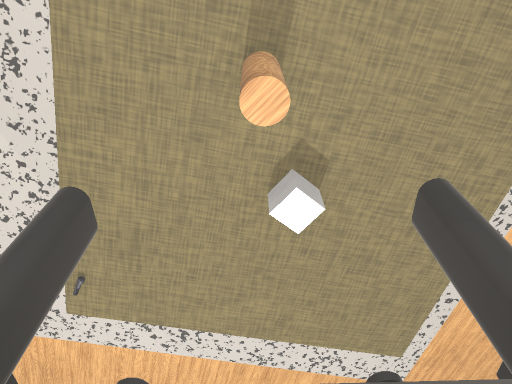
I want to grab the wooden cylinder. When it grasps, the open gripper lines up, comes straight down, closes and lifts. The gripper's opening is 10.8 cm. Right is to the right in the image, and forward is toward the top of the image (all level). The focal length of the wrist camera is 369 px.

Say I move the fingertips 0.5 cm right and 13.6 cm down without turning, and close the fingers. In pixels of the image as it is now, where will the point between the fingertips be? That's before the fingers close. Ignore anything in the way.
(259, 96)

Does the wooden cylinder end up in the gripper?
Yes.
